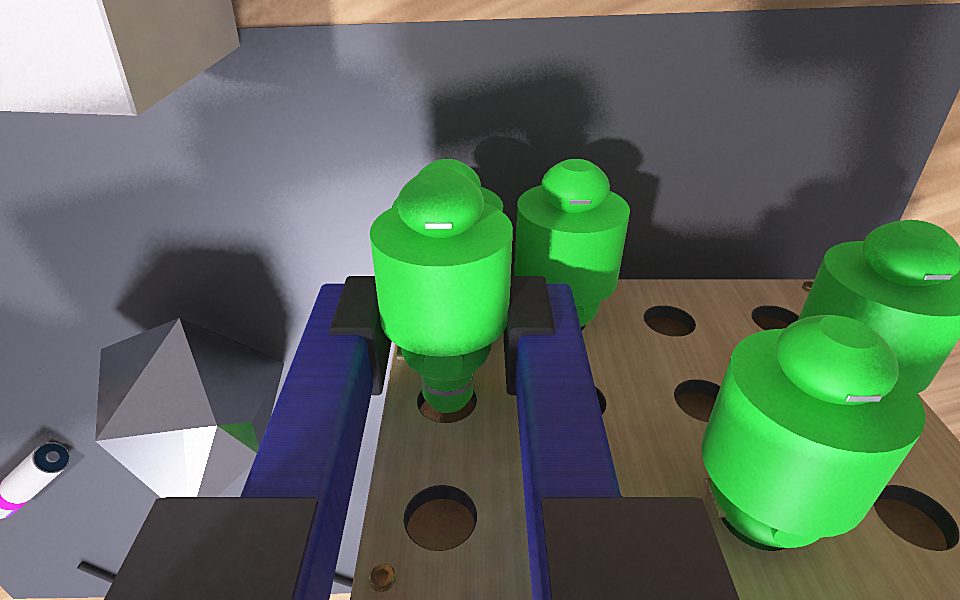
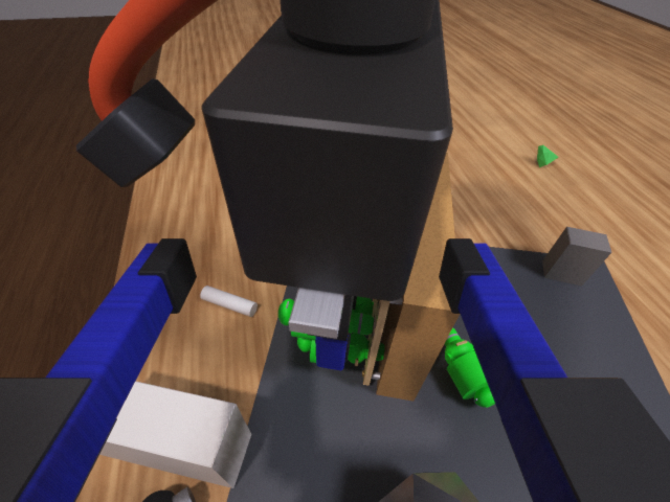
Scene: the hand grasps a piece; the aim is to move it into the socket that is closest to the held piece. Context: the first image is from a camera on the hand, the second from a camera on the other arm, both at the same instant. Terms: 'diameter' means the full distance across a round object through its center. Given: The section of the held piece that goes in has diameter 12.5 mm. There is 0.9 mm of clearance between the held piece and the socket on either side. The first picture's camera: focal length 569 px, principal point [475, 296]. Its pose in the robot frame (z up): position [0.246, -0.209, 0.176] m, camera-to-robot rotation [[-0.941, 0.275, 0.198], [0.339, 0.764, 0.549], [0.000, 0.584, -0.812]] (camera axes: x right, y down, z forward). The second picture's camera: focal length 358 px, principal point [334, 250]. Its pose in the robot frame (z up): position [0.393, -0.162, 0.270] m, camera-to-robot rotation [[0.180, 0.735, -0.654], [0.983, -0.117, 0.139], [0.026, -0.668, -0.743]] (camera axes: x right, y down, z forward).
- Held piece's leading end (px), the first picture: [448, 398]
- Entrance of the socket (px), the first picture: [446, 400]
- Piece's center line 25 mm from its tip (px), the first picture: [445, 318]
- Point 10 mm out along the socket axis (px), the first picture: [445, 370]
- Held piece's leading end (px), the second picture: [372, 325]
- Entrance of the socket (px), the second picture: [373, 325]
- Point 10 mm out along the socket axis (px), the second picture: [356, 322]
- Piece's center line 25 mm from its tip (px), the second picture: [332, 319]
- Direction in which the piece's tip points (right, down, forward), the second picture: [0.99, 0.14, -0.09]
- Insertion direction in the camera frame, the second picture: [0.99, 0.14, -0.09]
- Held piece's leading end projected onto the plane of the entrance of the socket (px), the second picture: [372, 325]
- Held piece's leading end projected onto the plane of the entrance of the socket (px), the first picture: [448, 398]

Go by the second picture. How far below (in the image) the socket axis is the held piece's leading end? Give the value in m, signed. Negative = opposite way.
0.0001

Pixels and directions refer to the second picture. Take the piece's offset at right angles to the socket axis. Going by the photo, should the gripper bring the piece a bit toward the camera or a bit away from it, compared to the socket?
A bit toward the camera, 0.7 mm.

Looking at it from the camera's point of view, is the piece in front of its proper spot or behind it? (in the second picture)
behind
